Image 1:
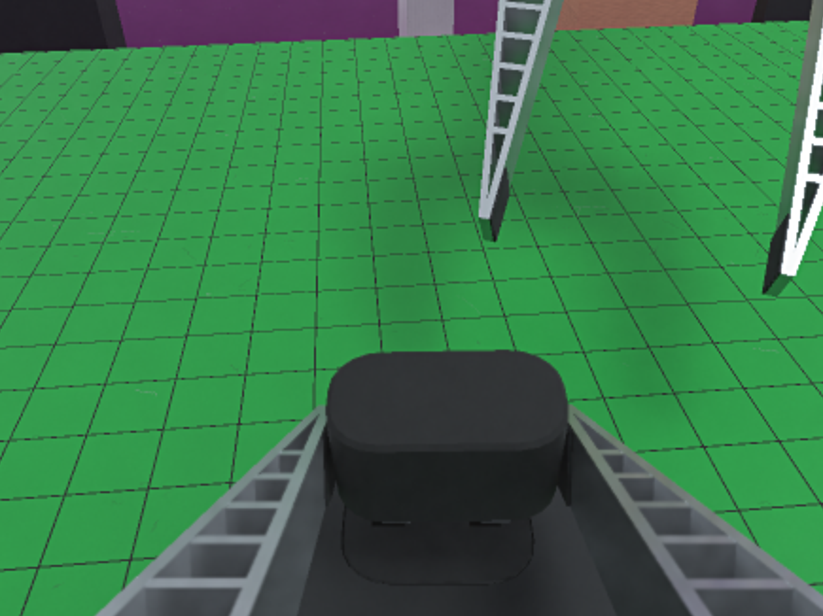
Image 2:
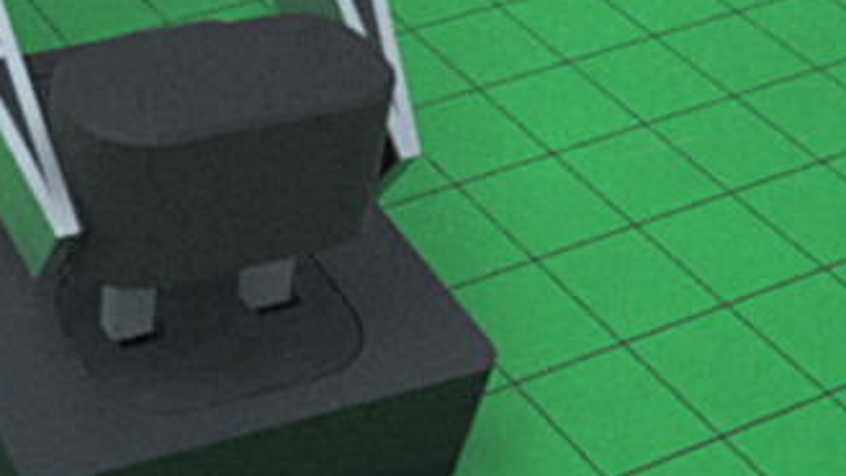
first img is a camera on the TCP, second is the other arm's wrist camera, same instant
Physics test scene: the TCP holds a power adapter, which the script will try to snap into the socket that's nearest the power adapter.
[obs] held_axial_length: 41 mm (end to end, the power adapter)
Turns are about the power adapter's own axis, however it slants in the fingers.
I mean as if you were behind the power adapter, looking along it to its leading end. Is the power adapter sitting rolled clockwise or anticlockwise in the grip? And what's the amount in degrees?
0°
